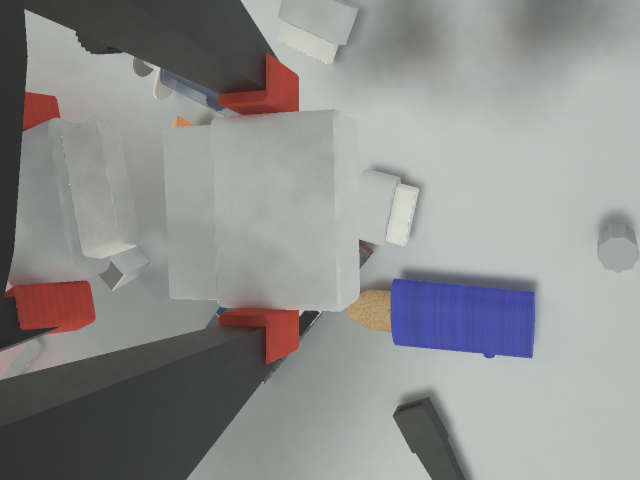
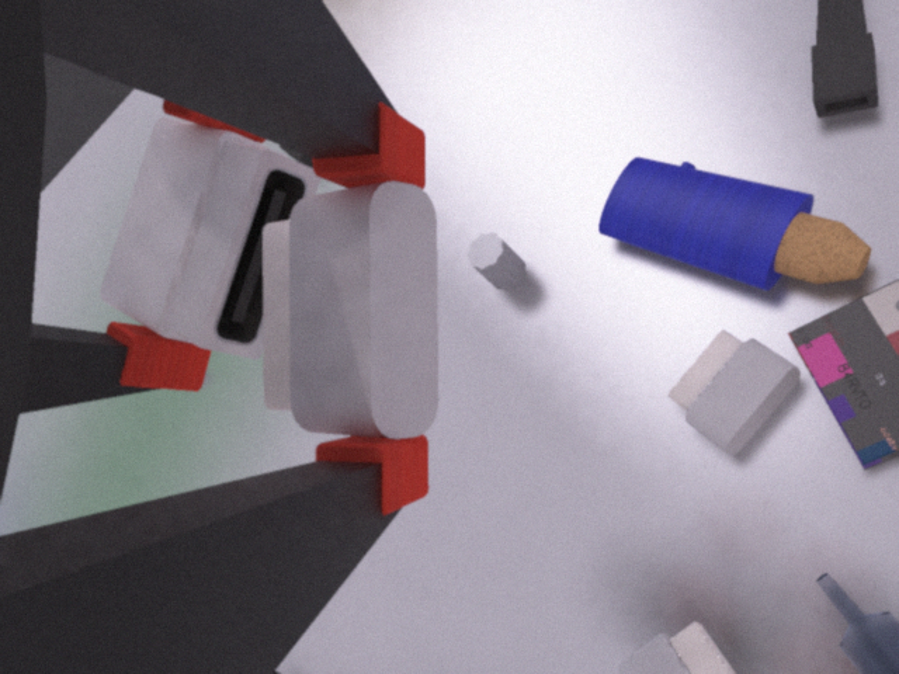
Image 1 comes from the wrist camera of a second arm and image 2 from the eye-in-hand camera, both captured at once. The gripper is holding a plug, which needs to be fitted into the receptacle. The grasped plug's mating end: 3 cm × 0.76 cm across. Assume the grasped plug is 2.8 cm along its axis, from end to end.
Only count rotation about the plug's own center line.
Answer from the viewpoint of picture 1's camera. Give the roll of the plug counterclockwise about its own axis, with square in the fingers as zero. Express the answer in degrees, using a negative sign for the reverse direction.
0
